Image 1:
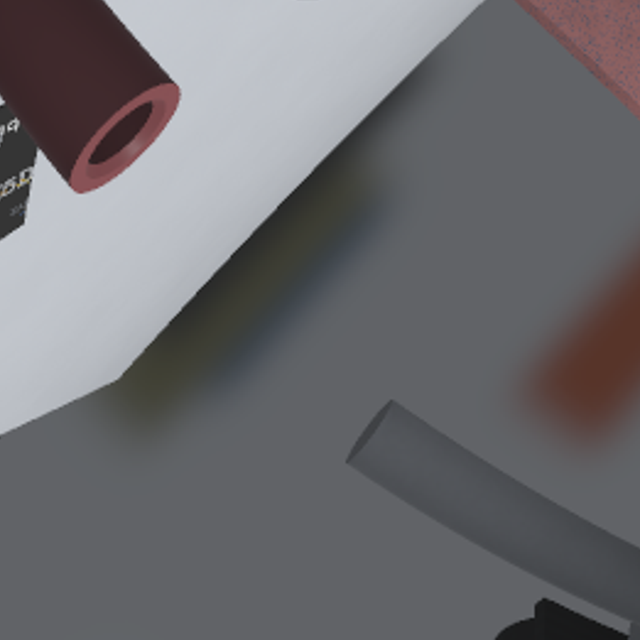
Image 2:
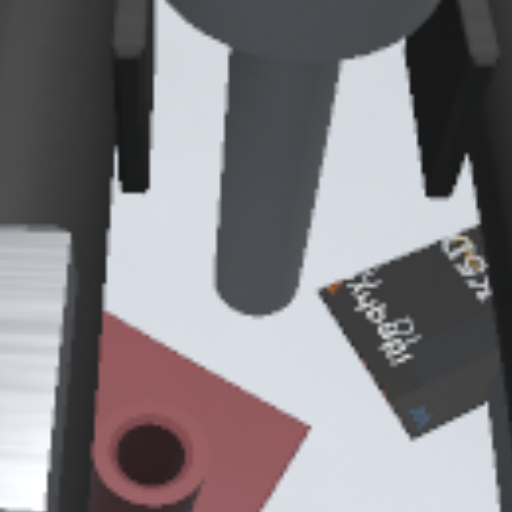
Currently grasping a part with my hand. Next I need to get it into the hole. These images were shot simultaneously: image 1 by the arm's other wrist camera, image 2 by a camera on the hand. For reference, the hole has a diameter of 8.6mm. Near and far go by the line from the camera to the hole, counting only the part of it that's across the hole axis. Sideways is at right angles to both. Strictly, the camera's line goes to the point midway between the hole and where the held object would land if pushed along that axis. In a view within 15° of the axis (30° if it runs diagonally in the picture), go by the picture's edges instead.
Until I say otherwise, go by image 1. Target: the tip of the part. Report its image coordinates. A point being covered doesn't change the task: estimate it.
(369, 431)
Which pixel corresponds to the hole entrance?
(126, 139)
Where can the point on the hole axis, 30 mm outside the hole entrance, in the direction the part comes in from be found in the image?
(355, 365)
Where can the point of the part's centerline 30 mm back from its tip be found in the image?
(601, 569)
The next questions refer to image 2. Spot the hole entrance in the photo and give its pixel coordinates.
(151, 451)
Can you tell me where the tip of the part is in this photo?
(256, 279)
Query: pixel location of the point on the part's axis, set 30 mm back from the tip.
(282, 77)
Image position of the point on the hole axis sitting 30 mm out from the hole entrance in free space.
(180, 331)
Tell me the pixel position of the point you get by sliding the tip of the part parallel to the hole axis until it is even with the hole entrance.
(205, 434)
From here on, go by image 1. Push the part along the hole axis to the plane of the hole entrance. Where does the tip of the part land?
(108, 182)
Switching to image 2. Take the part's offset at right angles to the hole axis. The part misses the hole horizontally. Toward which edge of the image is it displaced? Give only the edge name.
right
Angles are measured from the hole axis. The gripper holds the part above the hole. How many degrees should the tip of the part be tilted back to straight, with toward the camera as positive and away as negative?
+4°
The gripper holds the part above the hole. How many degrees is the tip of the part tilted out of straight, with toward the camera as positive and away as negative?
-4°
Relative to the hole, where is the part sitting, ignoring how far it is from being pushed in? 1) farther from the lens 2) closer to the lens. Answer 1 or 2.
1
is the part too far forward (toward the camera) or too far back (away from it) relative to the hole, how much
too far back, 4 mm
